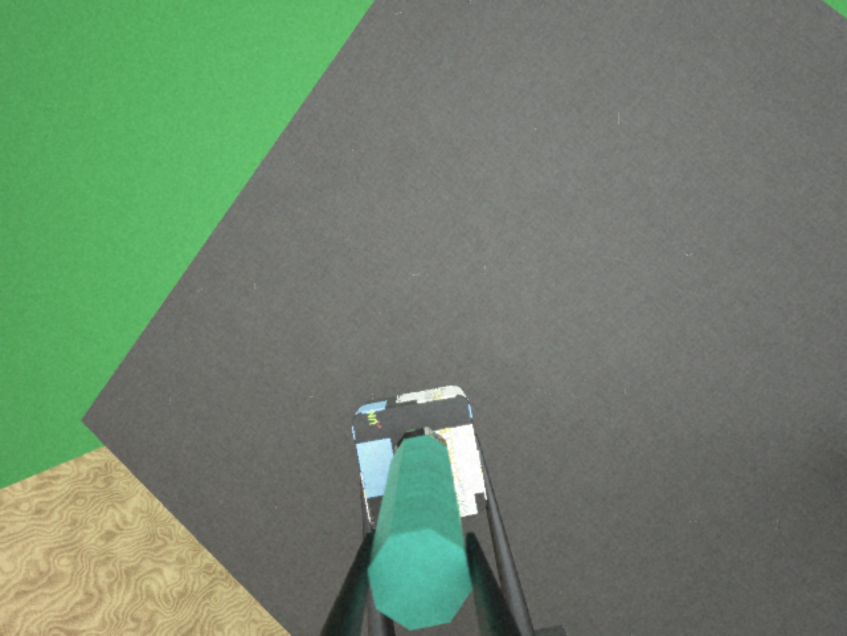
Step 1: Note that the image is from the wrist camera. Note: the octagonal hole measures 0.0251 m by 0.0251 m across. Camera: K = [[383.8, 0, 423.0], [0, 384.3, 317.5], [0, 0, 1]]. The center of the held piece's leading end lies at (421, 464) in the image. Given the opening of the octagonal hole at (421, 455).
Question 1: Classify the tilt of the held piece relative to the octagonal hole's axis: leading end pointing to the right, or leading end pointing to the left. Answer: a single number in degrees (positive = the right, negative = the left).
0.7

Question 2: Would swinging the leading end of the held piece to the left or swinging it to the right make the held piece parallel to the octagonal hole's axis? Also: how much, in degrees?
0.7 degrees left

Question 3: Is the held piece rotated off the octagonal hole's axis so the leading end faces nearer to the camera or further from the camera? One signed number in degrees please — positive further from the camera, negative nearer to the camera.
-1.8

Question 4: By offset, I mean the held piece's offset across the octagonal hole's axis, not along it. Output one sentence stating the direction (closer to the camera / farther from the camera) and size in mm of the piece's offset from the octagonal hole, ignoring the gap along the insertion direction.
The piece is 4 mm closer to the camera.
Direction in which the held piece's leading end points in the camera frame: [0.00, -0.04, 1.00]
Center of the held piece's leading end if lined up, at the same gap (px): (422, 473)
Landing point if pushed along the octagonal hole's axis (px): (421, 447)
